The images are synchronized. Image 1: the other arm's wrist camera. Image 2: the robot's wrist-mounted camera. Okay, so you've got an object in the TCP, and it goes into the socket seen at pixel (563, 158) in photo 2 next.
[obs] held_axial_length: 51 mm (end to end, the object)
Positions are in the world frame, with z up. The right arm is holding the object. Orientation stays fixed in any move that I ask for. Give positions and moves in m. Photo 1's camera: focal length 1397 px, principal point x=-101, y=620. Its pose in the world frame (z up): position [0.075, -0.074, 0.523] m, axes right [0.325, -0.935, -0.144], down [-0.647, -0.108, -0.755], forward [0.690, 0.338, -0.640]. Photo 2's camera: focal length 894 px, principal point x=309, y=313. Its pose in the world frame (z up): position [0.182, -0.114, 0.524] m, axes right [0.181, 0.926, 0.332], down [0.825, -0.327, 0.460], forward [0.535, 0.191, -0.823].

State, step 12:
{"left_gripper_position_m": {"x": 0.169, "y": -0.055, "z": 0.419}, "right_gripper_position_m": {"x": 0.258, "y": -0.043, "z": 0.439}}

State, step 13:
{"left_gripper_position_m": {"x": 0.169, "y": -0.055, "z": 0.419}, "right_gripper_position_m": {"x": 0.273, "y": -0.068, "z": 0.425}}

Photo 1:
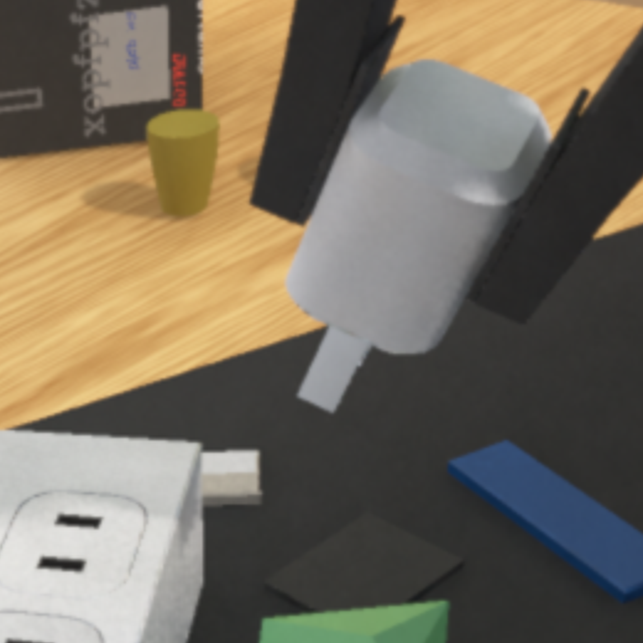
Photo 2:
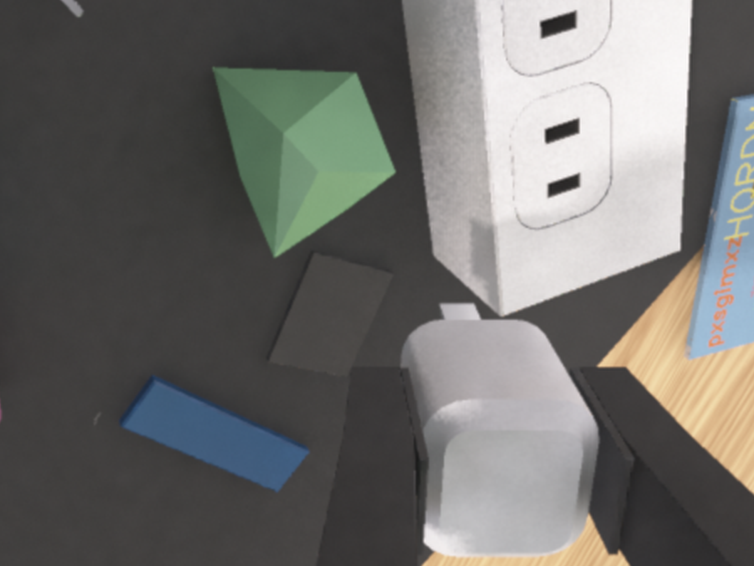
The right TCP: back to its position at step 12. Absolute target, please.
{"x": 0.258, "y": -0.043, "z": 0.439}
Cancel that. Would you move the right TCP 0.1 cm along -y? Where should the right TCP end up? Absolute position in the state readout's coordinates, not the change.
{"x": 0.273, "y": -0.069, "z": 0.425}
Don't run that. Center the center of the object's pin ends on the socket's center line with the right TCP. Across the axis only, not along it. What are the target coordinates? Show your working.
Now at {"x": 0.273, "y": -0.068, "z": 0.425}
Move by {"x": -0.014, "y": 0.042, "z": 0.000}
x: 0.273 - 0.014 = 0.259
y: -0.068 + 0.042 = -0.026
z: 0.425 + 0.000 = 0.425
=> {"x": 0.259, "y": -0.026, "z": 0.425}
